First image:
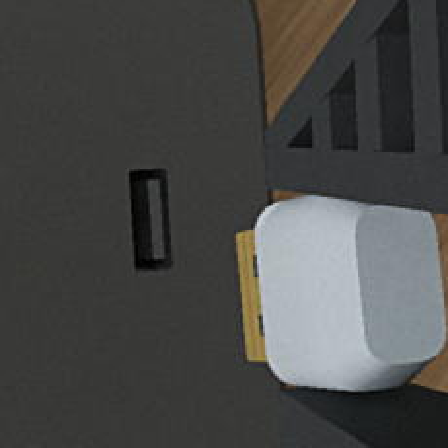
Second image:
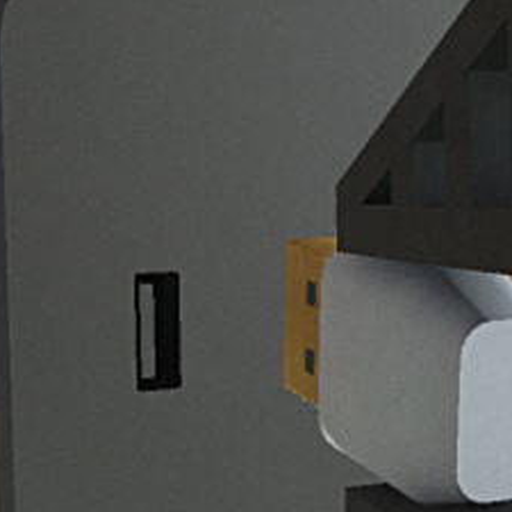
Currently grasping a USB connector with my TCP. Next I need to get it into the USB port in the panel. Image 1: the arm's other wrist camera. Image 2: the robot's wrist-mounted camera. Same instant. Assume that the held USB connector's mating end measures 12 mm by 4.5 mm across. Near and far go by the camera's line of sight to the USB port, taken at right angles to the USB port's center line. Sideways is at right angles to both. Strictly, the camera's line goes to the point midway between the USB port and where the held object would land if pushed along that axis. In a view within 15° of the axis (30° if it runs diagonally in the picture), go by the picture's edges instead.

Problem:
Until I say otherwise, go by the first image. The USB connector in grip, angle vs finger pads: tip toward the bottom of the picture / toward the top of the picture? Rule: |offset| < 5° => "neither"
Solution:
down
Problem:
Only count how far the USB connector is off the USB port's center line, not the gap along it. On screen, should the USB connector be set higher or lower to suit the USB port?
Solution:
higher
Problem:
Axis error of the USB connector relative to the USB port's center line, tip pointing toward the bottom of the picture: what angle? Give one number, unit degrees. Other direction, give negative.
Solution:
+4
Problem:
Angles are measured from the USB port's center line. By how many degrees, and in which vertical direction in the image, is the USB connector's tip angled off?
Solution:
4° down
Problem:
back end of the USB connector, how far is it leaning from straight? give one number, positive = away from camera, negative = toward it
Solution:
-2°
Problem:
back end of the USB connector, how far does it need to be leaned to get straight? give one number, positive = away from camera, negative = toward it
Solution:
+2°
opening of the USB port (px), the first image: [150, 220]
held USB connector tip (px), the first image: [263, 294]
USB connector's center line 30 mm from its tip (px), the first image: [390, 284]
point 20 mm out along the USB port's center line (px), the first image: [200, 220]
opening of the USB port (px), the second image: [158, 331]
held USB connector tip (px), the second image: [309, 311]
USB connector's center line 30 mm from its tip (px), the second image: [489, 403]
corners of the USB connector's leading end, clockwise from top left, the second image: [284, 238], [336, 235], [333, 381], [281, 386]
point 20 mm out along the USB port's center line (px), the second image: [219, 359]
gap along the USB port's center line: 40.8 mm
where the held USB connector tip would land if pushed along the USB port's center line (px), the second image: [164, 264]
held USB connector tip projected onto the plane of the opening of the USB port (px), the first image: [147, 277]
